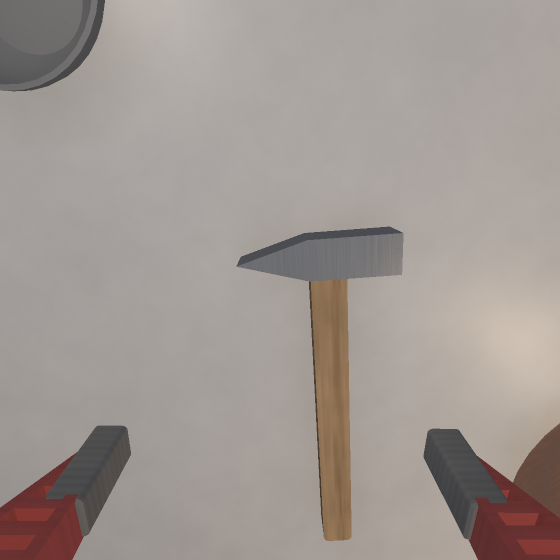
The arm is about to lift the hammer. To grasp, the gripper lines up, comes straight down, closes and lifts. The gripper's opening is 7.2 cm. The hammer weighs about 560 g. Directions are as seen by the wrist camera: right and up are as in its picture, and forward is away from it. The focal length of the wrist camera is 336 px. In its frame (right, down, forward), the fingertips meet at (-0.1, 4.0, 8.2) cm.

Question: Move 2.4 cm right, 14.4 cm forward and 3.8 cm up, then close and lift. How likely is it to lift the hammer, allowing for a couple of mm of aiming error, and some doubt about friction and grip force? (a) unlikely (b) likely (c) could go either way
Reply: c
